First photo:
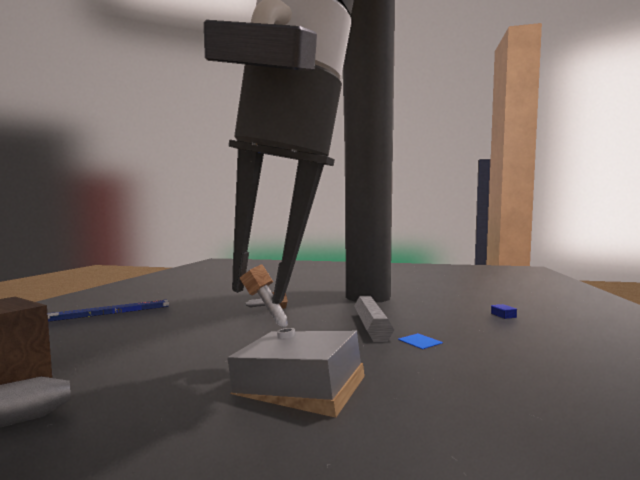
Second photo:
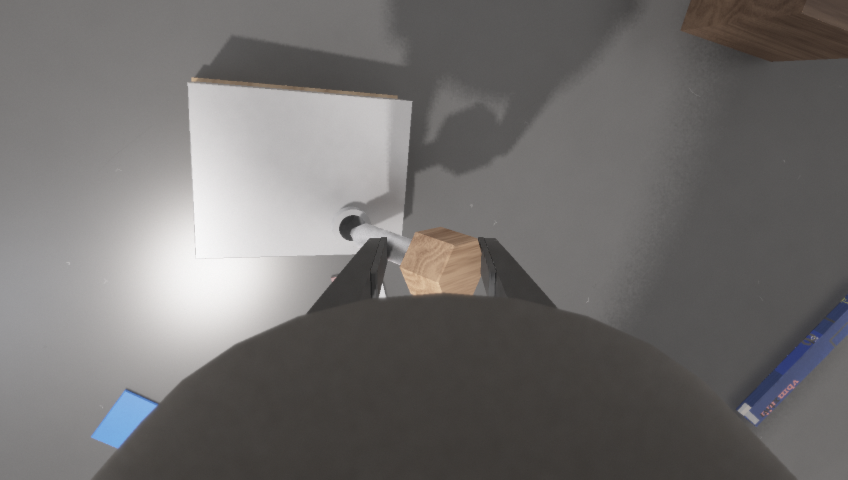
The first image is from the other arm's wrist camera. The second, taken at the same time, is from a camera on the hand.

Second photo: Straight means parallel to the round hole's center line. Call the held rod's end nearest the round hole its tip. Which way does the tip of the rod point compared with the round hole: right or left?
Left
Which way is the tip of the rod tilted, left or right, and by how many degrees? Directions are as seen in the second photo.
Left, 28 degrees
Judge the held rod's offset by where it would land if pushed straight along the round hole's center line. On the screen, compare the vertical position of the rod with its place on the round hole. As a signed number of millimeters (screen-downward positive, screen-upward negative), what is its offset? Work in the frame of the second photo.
+0.9 mm
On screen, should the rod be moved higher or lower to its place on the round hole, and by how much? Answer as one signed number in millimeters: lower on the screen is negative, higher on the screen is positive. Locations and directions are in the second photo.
+0.9 mm
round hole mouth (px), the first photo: x=285, y=330
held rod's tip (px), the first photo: x=285, y=326
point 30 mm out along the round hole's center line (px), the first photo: x=281, y=296
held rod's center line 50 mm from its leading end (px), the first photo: x=255, y=278
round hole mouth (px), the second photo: x=352, y=228
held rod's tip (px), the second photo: x=354, y=232
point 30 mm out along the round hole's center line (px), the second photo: x=368, y=251
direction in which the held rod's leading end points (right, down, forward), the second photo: [-0.73, -0.24, 0.63]
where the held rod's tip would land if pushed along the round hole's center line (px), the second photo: x=352, y=230
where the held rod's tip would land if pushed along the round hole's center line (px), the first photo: x=286, y=330
